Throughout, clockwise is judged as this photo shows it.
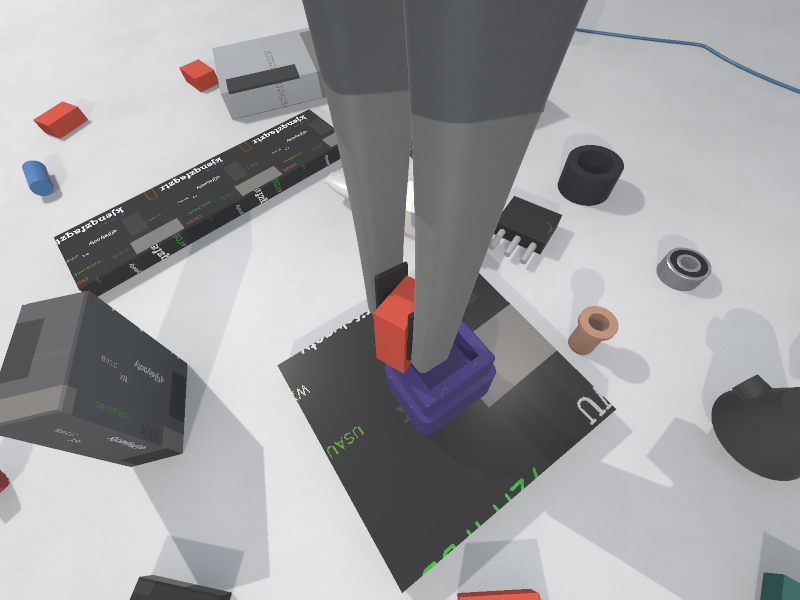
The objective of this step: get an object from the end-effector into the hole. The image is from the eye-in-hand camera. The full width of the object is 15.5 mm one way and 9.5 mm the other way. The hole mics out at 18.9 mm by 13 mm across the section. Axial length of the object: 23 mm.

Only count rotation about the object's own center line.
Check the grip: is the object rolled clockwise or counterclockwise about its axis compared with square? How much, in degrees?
Counterclockwise, 22.1 degrees

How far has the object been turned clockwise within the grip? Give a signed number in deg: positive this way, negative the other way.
-22.1
